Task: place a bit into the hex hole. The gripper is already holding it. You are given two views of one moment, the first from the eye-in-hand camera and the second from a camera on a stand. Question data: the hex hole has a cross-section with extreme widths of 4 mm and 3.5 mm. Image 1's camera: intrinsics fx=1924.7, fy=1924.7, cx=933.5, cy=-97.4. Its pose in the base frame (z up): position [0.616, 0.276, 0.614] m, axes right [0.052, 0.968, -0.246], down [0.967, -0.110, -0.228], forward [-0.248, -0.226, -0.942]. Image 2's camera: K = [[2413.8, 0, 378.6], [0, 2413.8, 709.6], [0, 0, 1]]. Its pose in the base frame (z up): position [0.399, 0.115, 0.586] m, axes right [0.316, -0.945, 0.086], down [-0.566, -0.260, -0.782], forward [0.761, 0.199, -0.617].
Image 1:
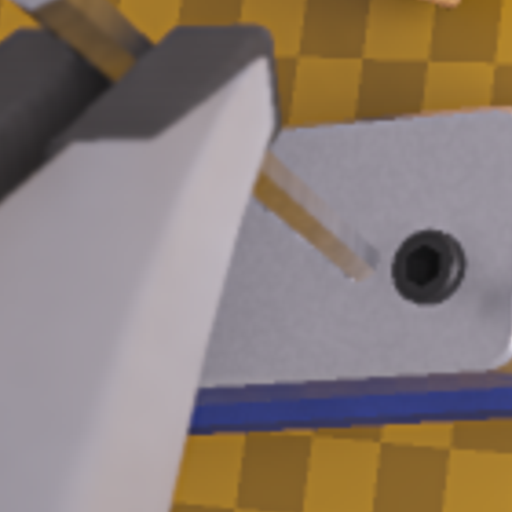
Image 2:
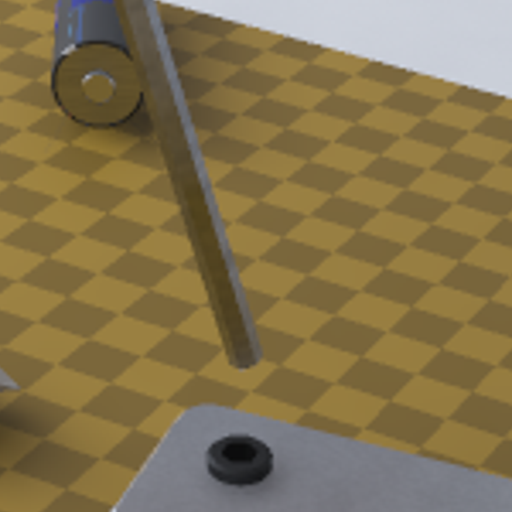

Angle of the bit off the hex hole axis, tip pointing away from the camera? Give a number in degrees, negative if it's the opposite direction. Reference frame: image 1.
14

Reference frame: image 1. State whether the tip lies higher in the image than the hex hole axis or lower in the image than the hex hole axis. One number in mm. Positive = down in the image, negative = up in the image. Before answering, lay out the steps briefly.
Tip at [360, 263], hex hole at [422, 265]
Gap along the axis ≈ 10.8 mm
Pushed straight in, it lands at [421, 280]
Its miss has a component of 14.4 px down in the image
Scale that way ≈ 11.19 px/mm
Offset = 14.4 / 11.19 = 1.3 mm
So: 1.3

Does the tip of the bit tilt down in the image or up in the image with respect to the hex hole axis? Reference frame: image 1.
down

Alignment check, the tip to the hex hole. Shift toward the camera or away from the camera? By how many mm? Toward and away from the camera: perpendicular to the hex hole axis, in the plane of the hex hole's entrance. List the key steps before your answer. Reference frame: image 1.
Image 1: tip at [360, 263], hex hole at [422, 265]
Image 2: tip at [246, 361], hex hole at [239, 452]
Let g be the gap along the axis, d the offset away from image 1's camera, and s the offset downward in image 1
s ≈ 1.3 mm
In image 1 it looks 5.1 mm out along the axis: 0.5 g + 0.86 d - 0.01 s = 5.1
In image 2 it looks 9.3 mm out along the axis: 0.79 g - 0.38 d + 0.48 s = 9.3
Solving: g = 10.8 mm, d = -0.3 mm
So: away, 0.3 mm
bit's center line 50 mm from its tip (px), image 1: [159, 87]
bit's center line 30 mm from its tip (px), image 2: [164, 98]
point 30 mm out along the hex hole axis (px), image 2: [244, 203]
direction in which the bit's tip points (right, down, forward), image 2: [0.22, 0.73, 0.65]
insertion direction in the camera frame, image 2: [-0.06, 0.73, 0.69]
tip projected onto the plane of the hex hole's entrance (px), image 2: [245, 445]
